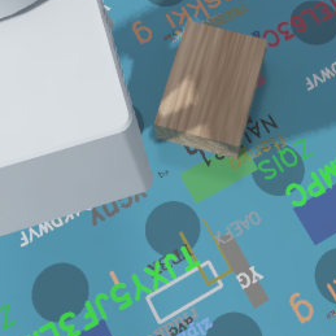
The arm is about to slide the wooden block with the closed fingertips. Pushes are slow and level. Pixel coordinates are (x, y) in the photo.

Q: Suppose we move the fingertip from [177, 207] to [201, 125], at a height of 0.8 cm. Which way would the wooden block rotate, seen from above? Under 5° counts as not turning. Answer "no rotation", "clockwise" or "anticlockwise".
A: no rotation
